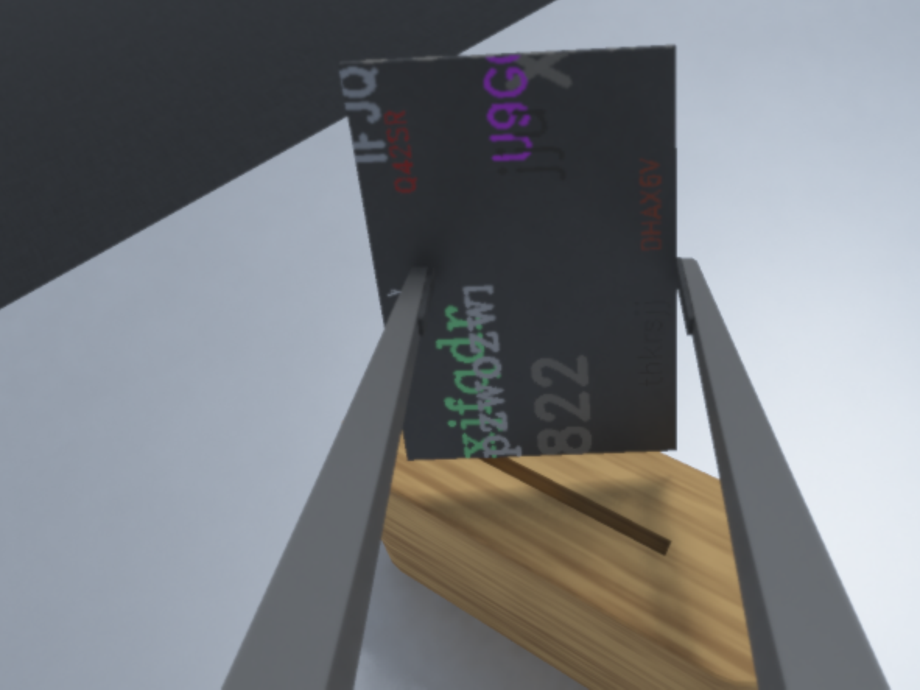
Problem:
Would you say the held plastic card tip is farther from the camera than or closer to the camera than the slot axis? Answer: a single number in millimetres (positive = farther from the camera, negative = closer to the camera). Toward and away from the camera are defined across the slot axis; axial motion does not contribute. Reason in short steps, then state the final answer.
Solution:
Bottom at [541, 454], slot at [542, 483]
Gap along the axis ≈ 8.2 mm
Pushed straight in, it lands at [546, 476]
Its miss has a component of 5.6 px farther from the camera
Scale that way ≈ 4.62 px/mm
Offset = 5.6 / 4.62 = 1.2 mm
Answer: 1.2

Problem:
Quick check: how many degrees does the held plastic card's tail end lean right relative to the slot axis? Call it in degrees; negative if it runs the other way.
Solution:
5

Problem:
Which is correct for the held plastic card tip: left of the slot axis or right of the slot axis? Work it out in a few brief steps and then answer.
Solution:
Bottom at [541, 454], slot at [542, 483]
Gap along the axis ≈ 8.2 mm
Pushed straight in, it lands at [546, 476]
Its miss has a component of 5.7 px right
Scale that way ≈ 4.91 px/mm
Offset = 5.7 / 4.91 = 1.2 mm
Answer: Right

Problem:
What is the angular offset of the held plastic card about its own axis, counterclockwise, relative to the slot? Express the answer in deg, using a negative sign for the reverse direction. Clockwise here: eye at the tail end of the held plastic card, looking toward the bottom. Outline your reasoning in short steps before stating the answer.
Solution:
Across its bottom, its midline runs from [414, 459] to [670, 450]
Matched to the slot, that would run from [441, 410] to [658, 506]
So it's rolled about 31° counterclockwise
Answer: 31

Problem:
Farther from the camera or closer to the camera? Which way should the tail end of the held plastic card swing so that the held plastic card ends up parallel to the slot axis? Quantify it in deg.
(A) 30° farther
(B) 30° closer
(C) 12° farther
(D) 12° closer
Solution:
D

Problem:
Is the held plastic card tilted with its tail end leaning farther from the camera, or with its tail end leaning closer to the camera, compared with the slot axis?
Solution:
Farther
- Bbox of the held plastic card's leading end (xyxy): [414, 448, 670, 461]
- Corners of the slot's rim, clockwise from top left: [437, 421], [671, 541], [665, 556], [429, 433]
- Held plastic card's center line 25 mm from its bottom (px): [533, 356]
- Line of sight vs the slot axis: 30°
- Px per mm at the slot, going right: 4.9
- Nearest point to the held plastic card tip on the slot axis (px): [537, 461]
